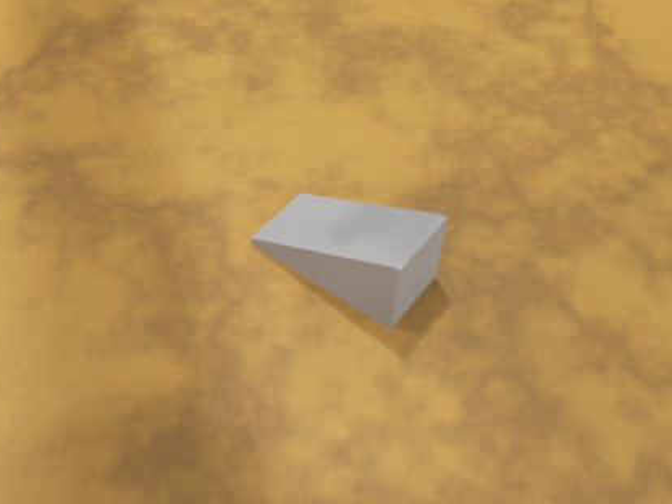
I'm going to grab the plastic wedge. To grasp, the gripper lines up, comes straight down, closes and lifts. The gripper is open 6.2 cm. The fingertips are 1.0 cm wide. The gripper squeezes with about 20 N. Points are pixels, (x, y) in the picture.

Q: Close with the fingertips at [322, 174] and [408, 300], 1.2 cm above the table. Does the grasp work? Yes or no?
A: No
